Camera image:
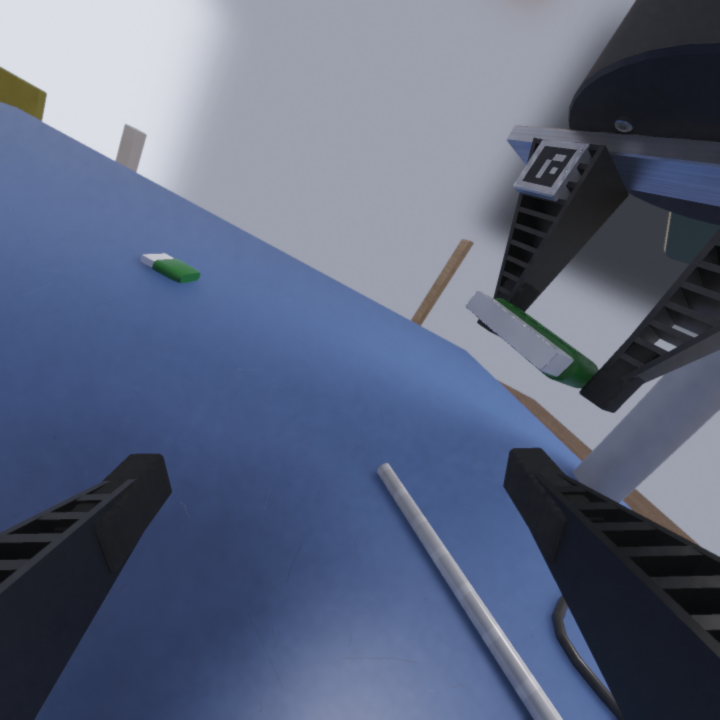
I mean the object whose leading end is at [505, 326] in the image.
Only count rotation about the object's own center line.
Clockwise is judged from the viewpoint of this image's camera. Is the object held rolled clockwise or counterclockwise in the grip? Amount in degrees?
5 degrees clockwise

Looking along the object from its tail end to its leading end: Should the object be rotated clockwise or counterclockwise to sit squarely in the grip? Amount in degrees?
5 degrees clockwise

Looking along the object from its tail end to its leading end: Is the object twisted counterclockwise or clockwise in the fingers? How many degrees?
5 degrees counterclockwise

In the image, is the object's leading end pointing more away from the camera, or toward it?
Toward

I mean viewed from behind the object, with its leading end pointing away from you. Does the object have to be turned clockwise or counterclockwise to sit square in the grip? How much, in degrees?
5 degrees clockwise
